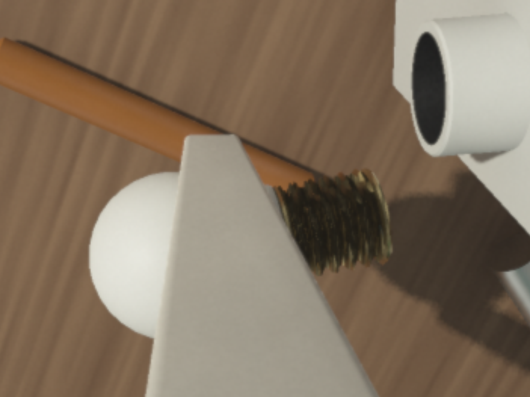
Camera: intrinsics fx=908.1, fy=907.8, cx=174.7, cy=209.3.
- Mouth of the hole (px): (427, 89)
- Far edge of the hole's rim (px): (412, 94)
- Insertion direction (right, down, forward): [1.00, -0.08, 0.02]
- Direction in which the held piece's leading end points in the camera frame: [0.98, -0.20, 0.02]
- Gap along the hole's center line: 7.2 mm
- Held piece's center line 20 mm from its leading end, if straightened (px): (260, 224)
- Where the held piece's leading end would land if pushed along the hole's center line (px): (419, 211)
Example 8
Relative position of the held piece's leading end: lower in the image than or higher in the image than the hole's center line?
Lower
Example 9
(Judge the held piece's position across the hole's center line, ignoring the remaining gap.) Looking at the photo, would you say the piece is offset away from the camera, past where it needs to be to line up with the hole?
Yes
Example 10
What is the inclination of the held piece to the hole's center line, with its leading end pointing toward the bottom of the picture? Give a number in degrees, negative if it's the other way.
-6.5
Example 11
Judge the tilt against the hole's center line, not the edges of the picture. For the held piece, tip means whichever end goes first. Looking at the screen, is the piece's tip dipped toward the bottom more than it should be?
No
